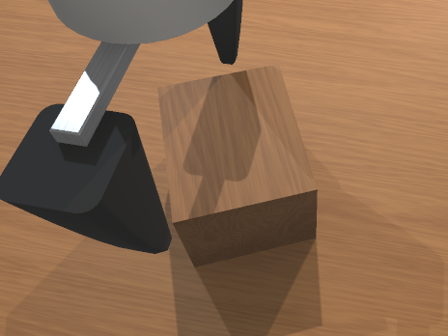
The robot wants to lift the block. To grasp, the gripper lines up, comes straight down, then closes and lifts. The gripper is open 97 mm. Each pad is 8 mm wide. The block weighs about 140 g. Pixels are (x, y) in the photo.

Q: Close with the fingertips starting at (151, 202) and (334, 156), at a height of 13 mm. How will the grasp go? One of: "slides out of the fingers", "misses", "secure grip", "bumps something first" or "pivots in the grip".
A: secure grip
